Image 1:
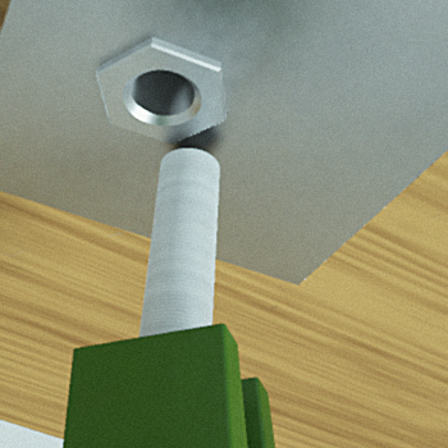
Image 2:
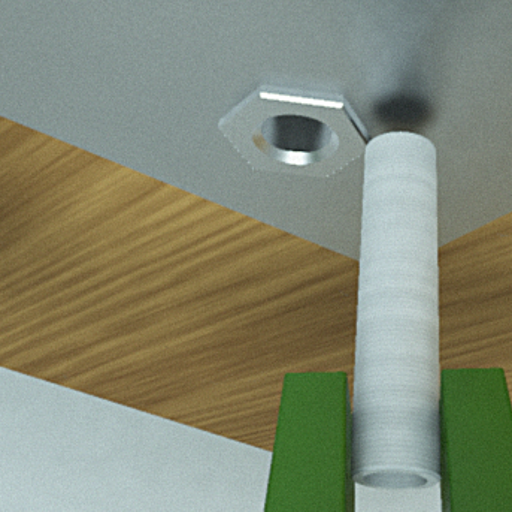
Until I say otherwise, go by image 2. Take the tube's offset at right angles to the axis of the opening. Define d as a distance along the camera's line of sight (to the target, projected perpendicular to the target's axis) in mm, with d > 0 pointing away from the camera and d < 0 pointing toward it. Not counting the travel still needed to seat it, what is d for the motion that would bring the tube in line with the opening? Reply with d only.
1.6

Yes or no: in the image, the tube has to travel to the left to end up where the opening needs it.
Yes

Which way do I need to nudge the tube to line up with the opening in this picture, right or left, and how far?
Left, 17.1 mm
